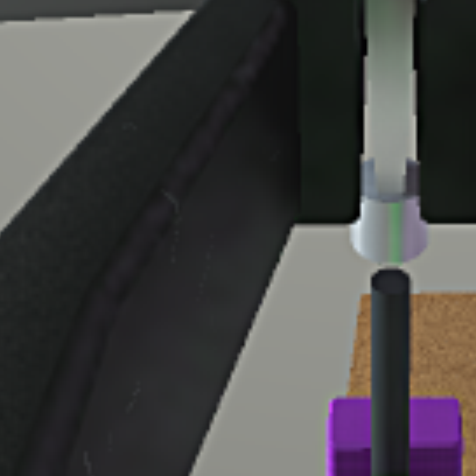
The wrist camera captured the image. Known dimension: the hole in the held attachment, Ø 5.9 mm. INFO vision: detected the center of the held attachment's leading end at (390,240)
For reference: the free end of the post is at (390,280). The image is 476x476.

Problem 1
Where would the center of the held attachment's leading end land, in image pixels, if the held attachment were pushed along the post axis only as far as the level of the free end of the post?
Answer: (390,295)

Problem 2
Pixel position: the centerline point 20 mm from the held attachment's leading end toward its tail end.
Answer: (390,102)

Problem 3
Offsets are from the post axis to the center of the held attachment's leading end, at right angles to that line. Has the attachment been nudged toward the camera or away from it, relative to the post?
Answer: Toward it

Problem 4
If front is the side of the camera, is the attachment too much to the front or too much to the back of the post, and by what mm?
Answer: Too much to the front, 3 mm.

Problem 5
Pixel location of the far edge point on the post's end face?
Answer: (390,267)

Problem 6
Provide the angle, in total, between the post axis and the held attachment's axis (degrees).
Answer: 0
